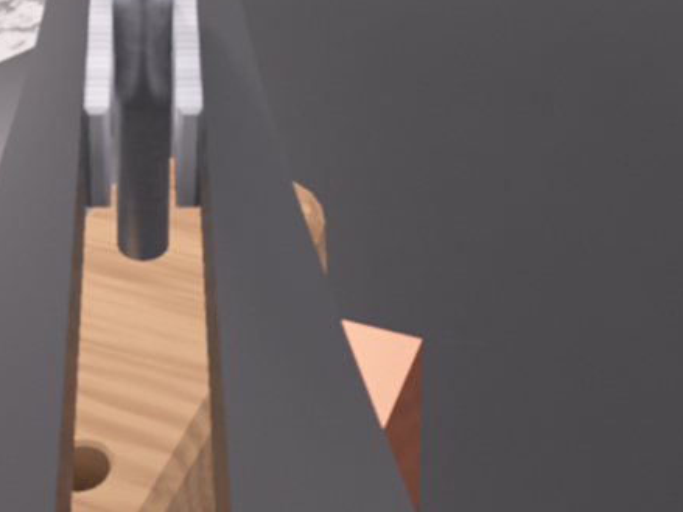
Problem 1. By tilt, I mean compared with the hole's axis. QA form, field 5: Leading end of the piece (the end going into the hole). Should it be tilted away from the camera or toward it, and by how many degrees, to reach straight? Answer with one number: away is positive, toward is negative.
-4°
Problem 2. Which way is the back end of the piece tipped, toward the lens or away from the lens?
Toward the lens
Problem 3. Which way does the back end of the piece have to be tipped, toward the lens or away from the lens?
Away from the lens
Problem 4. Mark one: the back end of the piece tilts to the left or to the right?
right
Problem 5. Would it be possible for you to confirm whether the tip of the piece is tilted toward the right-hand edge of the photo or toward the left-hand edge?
It is tilted toward the left-hand edge.
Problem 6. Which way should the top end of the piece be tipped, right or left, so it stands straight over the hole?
It should be tipped left.
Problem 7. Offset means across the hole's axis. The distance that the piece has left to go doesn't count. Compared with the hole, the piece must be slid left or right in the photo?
Left
